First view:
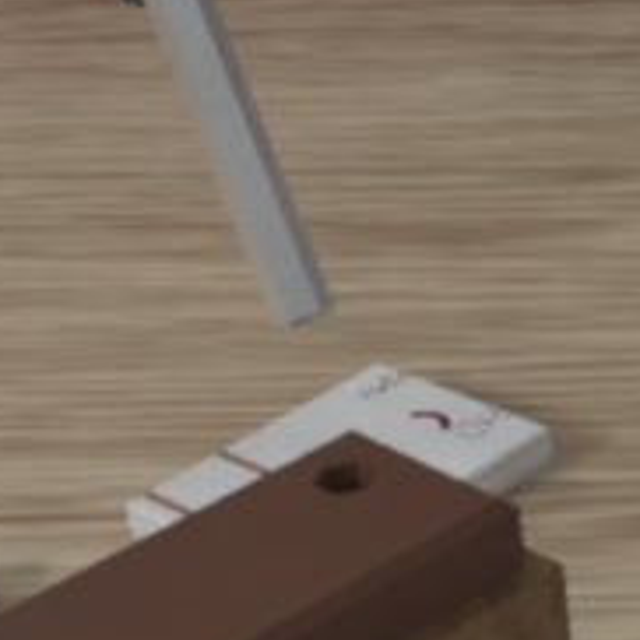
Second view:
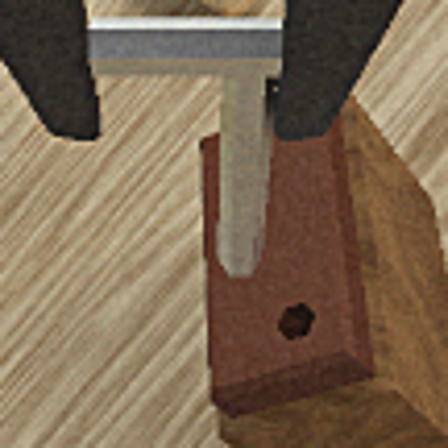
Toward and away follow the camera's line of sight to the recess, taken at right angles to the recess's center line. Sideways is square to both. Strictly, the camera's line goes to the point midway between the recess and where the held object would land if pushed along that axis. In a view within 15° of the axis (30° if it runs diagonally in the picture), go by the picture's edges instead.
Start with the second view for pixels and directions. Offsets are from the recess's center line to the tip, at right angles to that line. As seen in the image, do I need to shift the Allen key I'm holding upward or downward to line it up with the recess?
downward
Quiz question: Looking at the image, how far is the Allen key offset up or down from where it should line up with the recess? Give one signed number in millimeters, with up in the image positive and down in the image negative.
+1.3 mm
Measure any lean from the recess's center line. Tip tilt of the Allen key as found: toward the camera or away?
As found, the tip is tilted 24° away from the camera.
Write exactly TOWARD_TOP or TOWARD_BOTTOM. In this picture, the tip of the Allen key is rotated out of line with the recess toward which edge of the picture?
TOWARD_BOTTOM
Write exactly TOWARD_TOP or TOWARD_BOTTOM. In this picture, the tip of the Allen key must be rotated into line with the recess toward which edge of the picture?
TOWARD_TOP
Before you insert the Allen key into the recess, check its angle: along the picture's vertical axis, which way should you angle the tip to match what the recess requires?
Up
